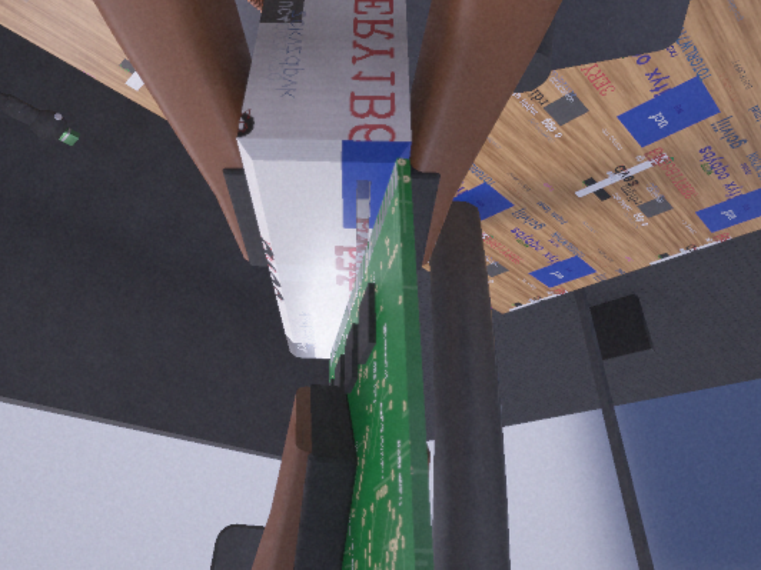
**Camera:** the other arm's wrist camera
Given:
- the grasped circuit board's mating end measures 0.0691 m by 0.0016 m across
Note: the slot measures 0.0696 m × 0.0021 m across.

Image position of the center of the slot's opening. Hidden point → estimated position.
(360, 291)

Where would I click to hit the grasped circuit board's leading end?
(358, 283)

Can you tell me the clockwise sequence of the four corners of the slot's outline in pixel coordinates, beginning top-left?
(356, 184), (370, 184), (363, 354), (354, 354)

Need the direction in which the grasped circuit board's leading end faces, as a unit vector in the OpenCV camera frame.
[0.02, -0.83, 0.55]

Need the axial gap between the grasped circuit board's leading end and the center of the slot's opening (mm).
4

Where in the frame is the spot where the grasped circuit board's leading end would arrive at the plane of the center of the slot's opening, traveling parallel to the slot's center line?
(358, 264)

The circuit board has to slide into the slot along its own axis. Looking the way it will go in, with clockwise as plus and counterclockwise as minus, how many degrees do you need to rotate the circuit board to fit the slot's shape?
-9°

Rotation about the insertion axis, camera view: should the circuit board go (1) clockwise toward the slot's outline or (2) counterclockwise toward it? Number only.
2

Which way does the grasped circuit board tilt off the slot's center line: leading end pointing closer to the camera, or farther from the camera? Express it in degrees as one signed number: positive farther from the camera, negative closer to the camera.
-1

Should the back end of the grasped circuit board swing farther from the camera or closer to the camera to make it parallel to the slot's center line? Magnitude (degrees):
1° closer

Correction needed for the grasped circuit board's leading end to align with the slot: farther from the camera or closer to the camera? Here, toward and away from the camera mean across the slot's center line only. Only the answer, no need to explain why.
farther

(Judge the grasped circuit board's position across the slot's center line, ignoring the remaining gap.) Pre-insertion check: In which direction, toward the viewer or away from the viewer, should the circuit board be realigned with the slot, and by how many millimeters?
Away from the viewer, 11 mm

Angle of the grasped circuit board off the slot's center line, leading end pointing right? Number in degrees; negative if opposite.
-1
